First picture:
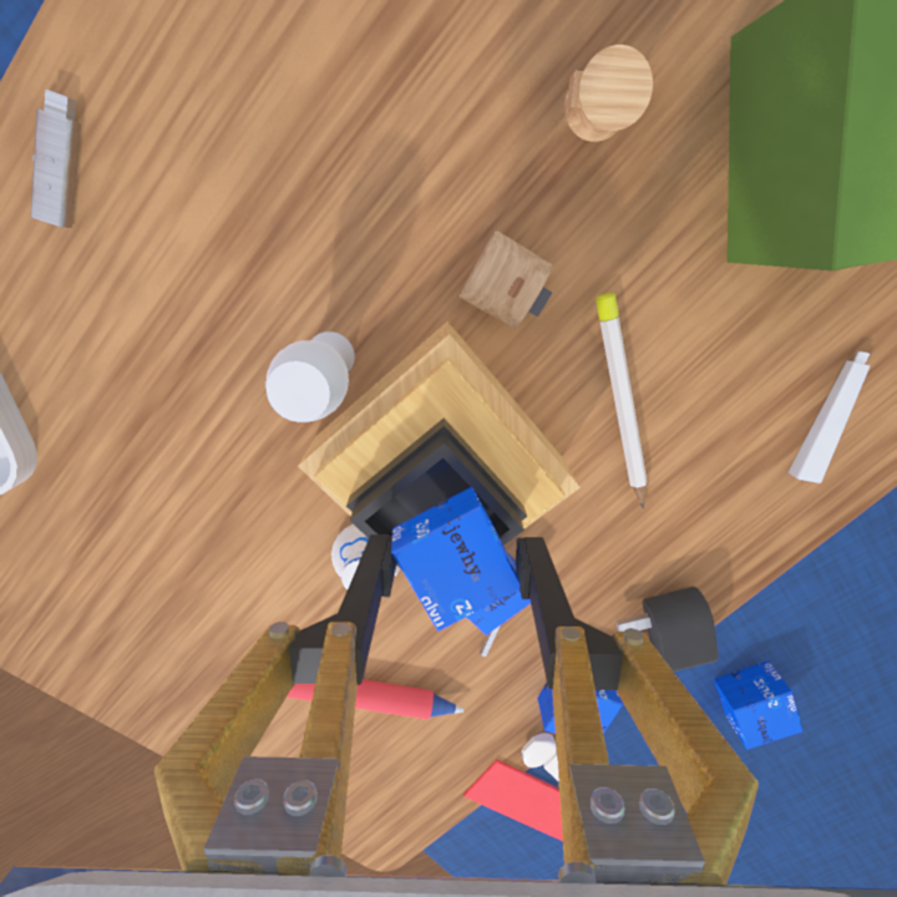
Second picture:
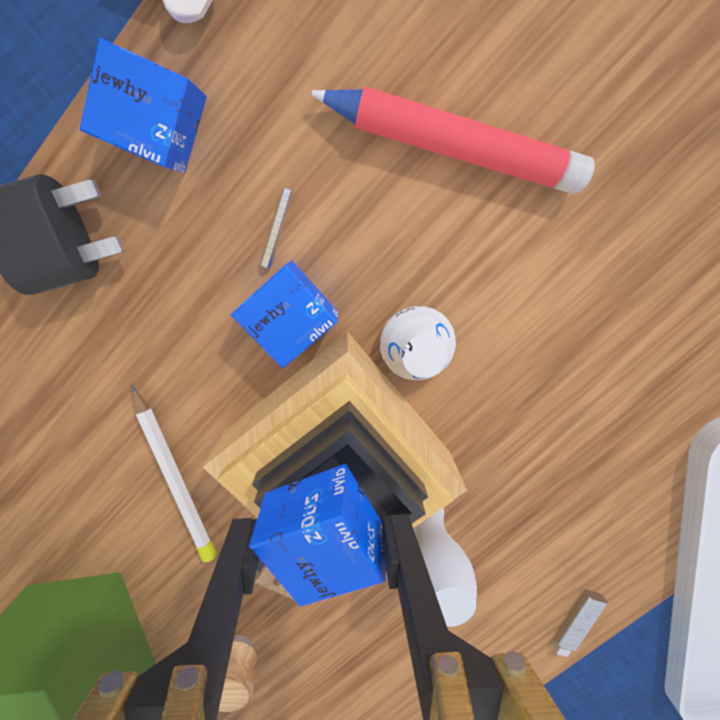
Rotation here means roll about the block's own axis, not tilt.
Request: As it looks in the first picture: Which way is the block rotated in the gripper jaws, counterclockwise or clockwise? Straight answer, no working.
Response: counterclockwise
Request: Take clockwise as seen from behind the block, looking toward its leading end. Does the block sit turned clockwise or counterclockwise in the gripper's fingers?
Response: counterclockwise
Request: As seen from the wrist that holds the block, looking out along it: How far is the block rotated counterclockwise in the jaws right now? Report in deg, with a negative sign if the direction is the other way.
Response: 28
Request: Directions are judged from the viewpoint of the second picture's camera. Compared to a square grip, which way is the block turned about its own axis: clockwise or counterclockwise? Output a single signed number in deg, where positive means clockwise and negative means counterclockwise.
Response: -28
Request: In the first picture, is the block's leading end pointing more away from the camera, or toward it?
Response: away
